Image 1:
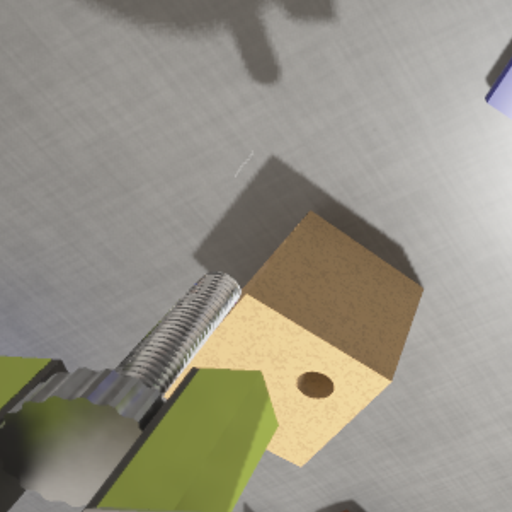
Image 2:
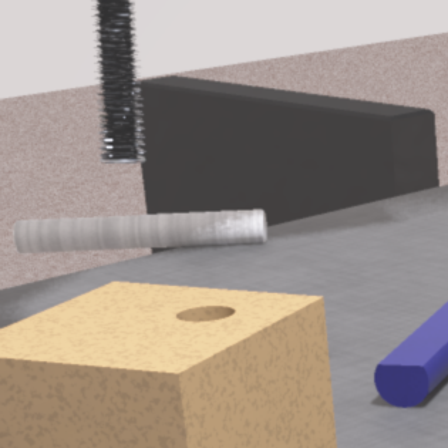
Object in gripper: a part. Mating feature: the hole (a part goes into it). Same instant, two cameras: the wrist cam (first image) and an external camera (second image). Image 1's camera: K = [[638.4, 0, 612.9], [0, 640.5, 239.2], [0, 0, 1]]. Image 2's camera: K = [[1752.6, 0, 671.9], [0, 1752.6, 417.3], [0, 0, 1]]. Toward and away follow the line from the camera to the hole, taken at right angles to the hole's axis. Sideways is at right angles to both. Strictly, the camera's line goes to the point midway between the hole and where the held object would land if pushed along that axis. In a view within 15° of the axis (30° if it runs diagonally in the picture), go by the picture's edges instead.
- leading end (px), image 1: [219, 288]
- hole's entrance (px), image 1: [315, 385]
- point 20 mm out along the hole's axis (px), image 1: [285, 446]
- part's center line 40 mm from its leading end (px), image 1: [103, 425]
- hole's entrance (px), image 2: [205, 313]
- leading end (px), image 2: [122, 162]
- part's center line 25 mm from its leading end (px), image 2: [114, 15]
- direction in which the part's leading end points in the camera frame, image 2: [-0.01, 0.98, 0.22]
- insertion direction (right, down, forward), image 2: [0.02, 0.94, 0.33]
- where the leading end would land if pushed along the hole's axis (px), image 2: [135, 260]
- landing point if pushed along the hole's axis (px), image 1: [257, 243]

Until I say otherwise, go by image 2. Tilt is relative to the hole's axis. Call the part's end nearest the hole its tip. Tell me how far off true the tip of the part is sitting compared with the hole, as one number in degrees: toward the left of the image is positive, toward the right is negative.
4°

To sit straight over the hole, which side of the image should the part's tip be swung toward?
Right

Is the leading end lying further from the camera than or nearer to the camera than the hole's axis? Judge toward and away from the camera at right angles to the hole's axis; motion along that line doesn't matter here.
further

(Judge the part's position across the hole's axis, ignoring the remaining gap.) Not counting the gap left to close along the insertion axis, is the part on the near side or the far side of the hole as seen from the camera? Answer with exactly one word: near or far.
far

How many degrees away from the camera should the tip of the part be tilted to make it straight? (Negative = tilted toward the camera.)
6°

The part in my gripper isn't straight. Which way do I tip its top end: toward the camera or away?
Toward the camera.
